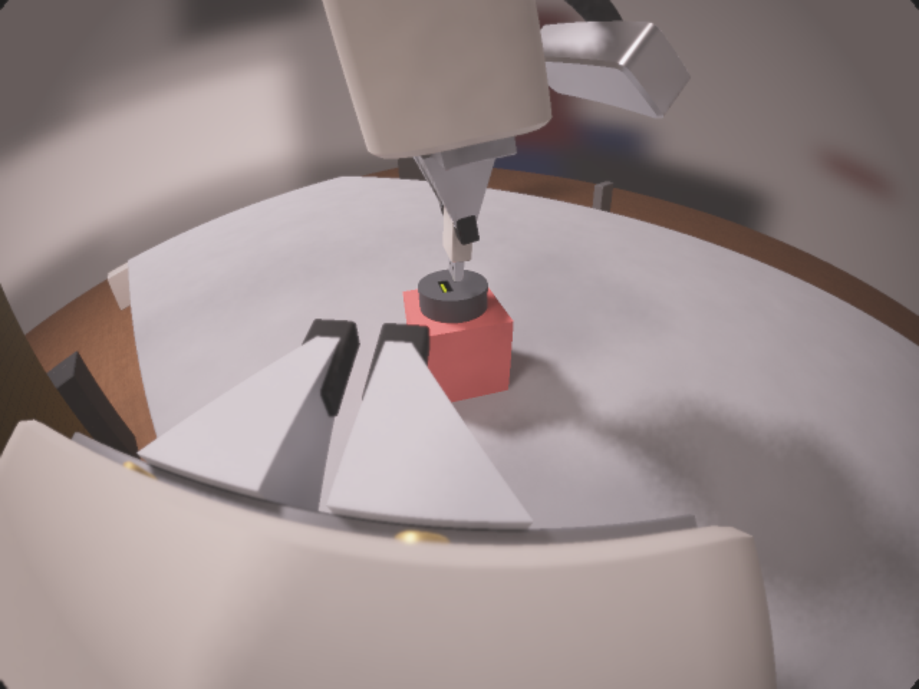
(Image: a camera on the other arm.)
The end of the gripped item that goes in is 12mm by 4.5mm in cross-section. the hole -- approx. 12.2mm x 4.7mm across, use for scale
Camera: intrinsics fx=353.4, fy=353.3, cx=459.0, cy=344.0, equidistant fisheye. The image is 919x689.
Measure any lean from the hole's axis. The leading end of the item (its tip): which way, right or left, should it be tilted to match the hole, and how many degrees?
Right, 4°

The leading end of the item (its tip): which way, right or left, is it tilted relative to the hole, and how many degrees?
Left, 4°

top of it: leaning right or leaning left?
right

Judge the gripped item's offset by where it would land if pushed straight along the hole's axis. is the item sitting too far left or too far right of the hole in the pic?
too far right

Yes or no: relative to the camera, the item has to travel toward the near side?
No

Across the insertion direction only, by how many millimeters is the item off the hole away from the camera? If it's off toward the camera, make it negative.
-9.3 mm
